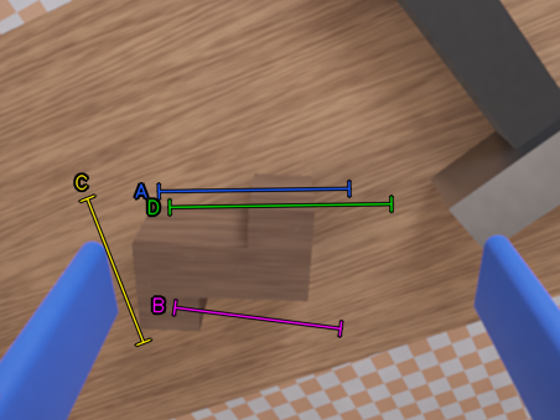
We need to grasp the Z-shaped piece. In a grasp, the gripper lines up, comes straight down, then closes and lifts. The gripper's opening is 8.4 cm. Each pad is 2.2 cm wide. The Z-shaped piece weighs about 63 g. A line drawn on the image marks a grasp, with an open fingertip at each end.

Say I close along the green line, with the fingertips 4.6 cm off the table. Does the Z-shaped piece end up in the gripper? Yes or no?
No
